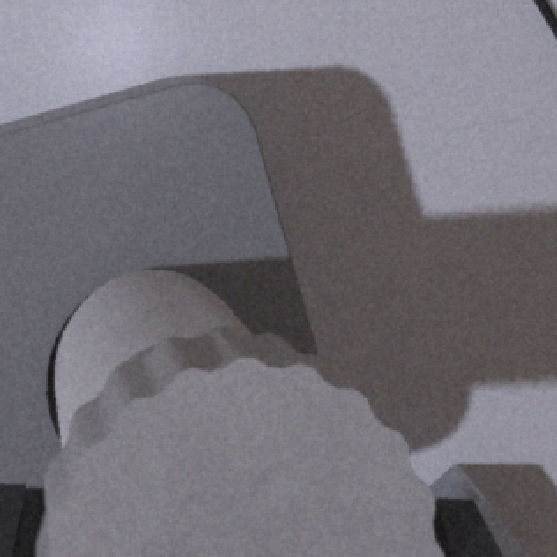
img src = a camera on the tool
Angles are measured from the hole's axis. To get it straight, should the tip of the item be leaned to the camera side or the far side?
Lean it 2° to the camera side.

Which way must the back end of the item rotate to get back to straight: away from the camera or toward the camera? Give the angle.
Away from the camera, 2°

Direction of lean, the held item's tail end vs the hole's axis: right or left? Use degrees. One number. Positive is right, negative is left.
+5

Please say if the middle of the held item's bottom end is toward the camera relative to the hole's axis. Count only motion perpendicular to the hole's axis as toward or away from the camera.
yes

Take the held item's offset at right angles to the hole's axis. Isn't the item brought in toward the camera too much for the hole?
Yes
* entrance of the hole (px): (151, 381)
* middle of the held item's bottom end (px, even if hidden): (150, 368)
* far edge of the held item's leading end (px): (160, 460)
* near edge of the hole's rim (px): (139, 273)
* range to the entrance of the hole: 17.8 cm
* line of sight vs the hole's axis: 17 deg
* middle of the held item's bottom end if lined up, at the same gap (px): (151, 384)
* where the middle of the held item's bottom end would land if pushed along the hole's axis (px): (149, 365)
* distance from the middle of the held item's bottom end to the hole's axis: 0.22 cm
